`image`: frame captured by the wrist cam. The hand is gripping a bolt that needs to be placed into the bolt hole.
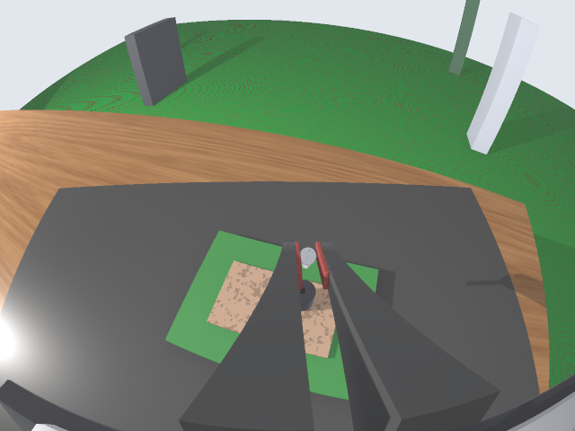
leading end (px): [306, 264]
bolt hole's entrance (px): [302, 290]
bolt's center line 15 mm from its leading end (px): [307, 259]
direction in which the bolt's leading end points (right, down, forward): [0.03, 0.34, 0.94]
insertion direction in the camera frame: [0.00, 0.63, 0.78]
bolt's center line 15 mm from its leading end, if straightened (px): [307, 249]
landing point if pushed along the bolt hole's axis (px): [302, 290]
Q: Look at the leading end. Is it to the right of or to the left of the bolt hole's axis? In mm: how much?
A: 0.0 mm
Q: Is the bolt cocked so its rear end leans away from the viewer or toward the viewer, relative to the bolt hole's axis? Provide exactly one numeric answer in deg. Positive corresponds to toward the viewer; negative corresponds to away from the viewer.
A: +19.3
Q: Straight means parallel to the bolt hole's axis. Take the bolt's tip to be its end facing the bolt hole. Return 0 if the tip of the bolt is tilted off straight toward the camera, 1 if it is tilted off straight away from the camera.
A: 1
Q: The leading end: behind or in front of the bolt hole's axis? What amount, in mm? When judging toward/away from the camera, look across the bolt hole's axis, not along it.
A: 0.0 mm
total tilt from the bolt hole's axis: 19.3°
